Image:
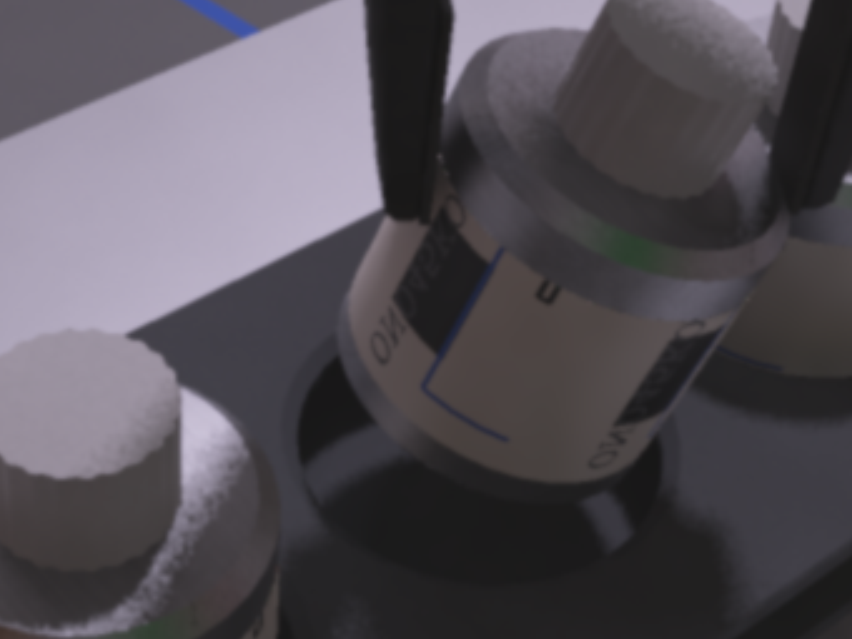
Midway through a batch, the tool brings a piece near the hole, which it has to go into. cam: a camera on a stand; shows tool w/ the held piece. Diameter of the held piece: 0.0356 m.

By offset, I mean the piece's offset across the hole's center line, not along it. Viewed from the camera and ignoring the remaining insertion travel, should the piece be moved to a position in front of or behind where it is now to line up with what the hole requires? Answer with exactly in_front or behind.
in_front

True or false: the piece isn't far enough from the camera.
False

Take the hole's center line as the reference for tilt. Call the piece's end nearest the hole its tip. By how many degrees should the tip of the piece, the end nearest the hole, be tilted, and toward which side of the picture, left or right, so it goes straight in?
18° to the right

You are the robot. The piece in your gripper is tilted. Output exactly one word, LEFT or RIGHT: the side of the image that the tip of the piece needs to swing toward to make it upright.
RIGHT

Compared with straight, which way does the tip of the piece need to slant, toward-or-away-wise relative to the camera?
Away from the camera

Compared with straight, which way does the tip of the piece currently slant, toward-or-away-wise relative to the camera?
Toward the camera

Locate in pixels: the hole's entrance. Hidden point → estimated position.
[481, 432]

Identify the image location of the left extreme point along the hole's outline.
[299, 406]

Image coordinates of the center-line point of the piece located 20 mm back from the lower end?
[562, 256]

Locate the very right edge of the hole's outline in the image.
[664, 458]

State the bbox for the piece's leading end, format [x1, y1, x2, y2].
[348, 280, 616, 500]

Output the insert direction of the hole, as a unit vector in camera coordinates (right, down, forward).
[-0.07, 0.73, 0.68]

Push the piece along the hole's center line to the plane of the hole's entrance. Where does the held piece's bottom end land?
[479, 424]

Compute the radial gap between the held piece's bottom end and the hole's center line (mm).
1.2
